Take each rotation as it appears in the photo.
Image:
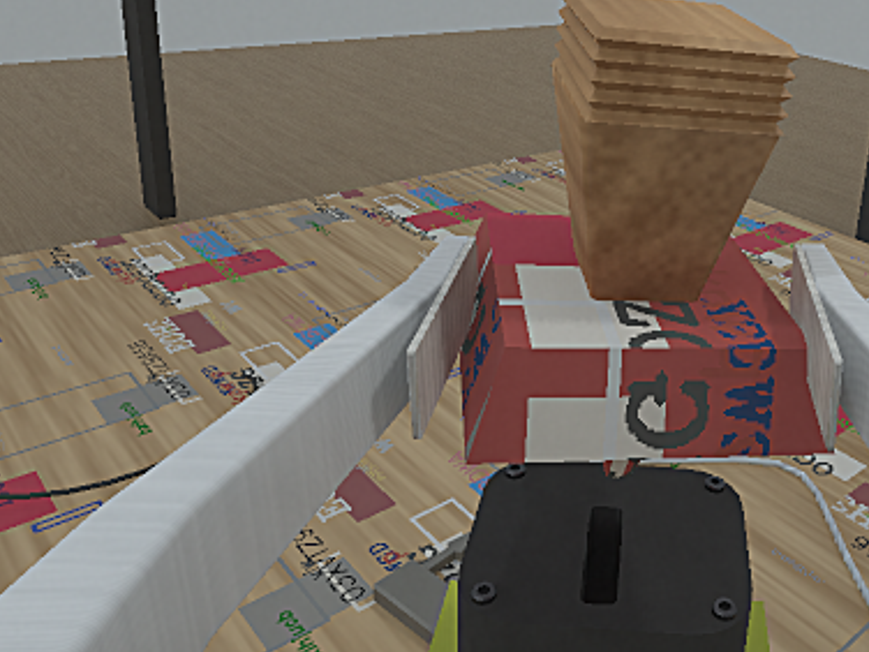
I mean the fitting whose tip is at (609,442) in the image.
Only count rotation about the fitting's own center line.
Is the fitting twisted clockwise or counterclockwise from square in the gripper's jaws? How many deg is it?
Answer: 14° counterclockwise

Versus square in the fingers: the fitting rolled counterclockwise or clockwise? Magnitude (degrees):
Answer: 14° counterclockwise
